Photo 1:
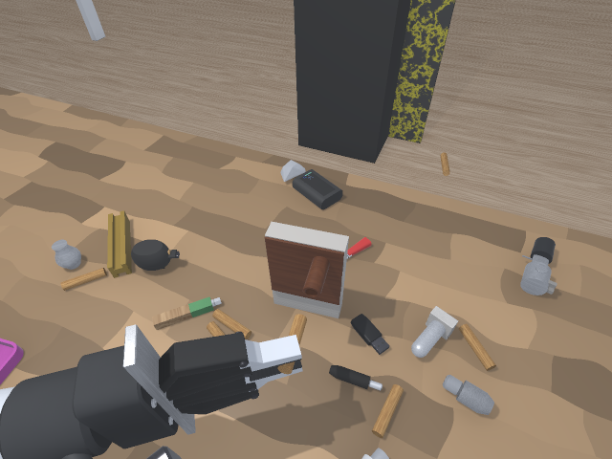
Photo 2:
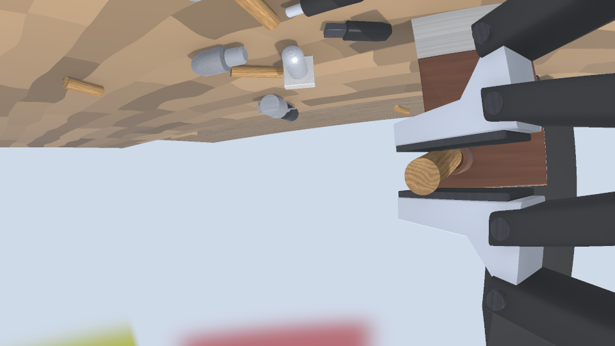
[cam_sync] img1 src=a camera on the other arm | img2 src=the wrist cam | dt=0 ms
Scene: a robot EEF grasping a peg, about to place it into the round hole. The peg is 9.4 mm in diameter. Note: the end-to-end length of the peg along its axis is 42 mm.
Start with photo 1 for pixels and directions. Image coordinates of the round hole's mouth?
(311, 292)

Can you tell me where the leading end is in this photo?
(300, 318)

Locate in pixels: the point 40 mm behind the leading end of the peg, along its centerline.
(285, 367)

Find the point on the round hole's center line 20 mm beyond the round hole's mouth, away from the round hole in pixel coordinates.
(304, 315)

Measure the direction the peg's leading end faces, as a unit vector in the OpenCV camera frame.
[0.24, -0.61, 0.75]

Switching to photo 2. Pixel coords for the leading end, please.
(449, 156)

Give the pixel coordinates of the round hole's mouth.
(452, 158)

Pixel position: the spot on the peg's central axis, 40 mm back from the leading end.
(423, 175)

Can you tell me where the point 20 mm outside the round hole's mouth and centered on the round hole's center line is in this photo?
(445, 158)

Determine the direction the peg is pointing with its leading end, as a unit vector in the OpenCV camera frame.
[0.58, -0.17, 0.80]

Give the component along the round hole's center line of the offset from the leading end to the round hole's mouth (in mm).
22.6 mm

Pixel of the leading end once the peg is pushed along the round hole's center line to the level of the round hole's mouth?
(456, 156)

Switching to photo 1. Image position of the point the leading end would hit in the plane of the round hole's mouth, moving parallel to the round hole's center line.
(309, 292)

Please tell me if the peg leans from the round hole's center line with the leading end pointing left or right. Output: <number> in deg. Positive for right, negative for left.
-1

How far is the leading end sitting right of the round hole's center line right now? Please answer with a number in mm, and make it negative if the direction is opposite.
-1.8

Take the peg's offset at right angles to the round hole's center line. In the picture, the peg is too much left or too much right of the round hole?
Too much left

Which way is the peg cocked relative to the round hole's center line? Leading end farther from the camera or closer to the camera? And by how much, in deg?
Farther, 8 degrees

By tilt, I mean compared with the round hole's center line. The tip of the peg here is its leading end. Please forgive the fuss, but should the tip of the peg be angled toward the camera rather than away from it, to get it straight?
Yes

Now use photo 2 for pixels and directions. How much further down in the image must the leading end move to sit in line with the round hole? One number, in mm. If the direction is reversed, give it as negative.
0.9

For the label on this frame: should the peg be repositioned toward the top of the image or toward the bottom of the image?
Bottom
